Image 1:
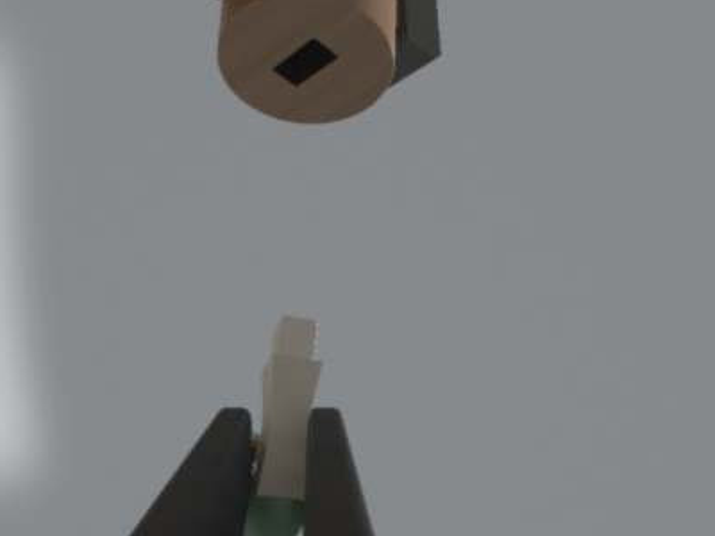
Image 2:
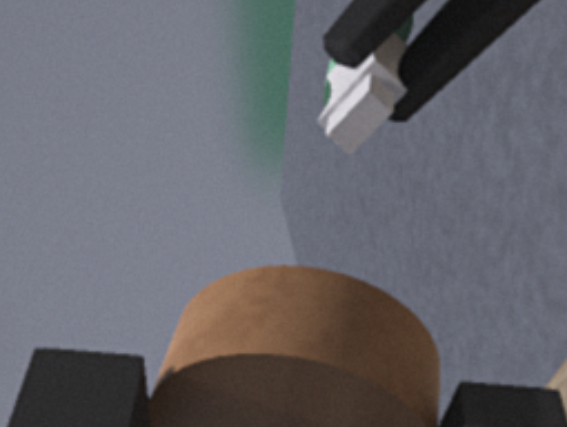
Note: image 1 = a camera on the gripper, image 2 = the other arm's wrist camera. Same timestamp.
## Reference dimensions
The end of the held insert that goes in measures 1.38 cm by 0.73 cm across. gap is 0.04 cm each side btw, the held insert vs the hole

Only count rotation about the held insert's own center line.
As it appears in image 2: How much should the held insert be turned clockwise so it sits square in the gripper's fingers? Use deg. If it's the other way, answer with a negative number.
+11
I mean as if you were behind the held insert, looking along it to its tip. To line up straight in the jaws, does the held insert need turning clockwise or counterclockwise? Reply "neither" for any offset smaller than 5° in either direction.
counterclockwise
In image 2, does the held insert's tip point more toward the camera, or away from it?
toward
